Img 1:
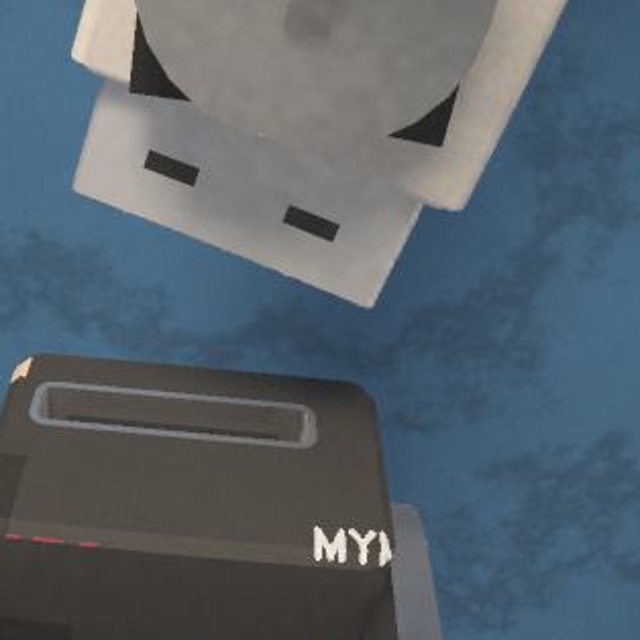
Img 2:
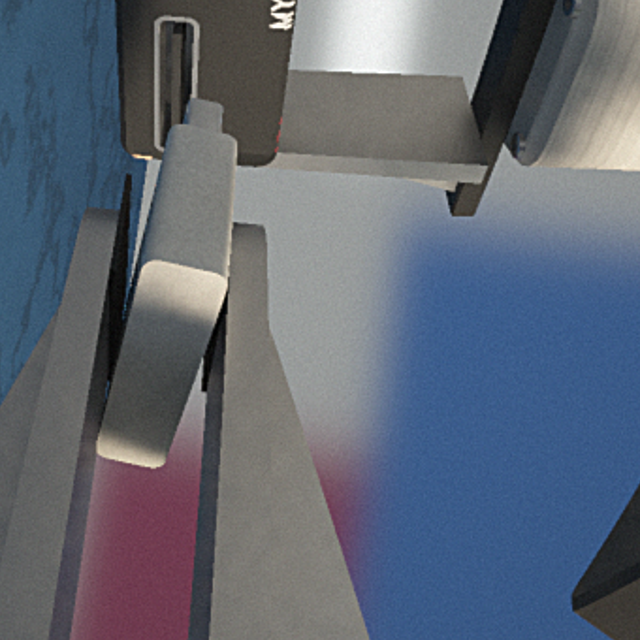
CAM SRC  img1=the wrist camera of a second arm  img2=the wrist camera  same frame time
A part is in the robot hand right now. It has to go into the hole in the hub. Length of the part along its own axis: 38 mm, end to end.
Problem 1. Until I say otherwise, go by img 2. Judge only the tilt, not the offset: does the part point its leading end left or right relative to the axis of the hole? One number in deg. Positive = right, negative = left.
+1

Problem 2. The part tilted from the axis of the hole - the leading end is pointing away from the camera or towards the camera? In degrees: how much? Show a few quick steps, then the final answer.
Leading end at x=184, y=181
30 mm back along its center line: x=162, y=327
If it were straight, that would be at x=163, y=362
The difference has a component of 29.2 px towards the camera
At about 4.25 px/mm, that's 29.2 / 4.25 = 6.9 mm
Its tail end leans asin(6.9 / 30) = 13° that way, so its leading end points away from the camera
So: away, 13°

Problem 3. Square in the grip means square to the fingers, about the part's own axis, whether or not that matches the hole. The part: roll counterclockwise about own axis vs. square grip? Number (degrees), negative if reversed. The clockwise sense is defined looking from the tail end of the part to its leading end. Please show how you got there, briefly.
Across its leading end, its midline runs from x=168, y=178 to x=201, y=185
Square in the fingers, that would run from x=168, y=179 to x=201, y=183
So it's rolled about 7° clockwise
So: -7

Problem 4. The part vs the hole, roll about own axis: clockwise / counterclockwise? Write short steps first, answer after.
Across its leading end, its midline runs from x=168, y=178 to x=201, y=185
Matched to the hole, that would run from x=168, y=180 to x=201, y=183
So it's rolled about 10° clockwise
So: clockwise

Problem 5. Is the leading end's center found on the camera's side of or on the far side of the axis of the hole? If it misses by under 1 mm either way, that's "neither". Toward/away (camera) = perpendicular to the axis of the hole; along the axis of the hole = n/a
camera's side

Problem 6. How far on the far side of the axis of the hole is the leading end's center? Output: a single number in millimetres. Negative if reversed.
-3.6
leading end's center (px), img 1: x=225, y=238
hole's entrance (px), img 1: x=173, y=414
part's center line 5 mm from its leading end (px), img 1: x=244, y=190
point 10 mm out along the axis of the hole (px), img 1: x=179, y=337
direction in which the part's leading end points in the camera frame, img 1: [-0.30, 0.74, 0.61]
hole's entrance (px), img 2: x=175, y=89
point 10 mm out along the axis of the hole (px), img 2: x=169, y=131
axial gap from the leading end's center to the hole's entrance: 23.6 mm
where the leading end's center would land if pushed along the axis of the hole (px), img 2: x=197, y=75
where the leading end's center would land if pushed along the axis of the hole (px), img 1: x=204, y=439

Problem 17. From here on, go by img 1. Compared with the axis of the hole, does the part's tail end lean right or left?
right

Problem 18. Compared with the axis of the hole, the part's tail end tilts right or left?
right

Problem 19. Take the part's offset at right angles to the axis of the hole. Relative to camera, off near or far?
Near
